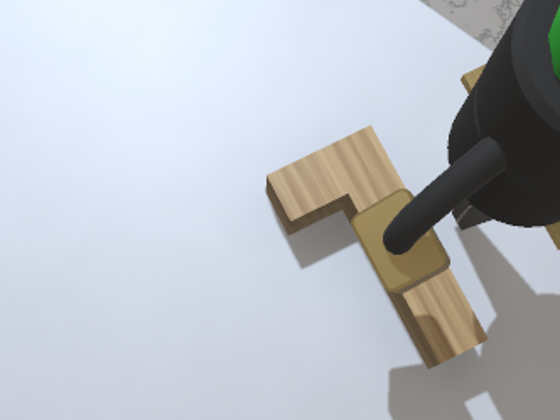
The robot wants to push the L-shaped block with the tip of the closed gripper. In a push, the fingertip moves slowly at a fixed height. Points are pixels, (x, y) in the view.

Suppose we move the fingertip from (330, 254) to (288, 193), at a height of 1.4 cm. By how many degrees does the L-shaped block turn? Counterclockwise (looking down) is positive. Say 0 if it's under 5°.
-10
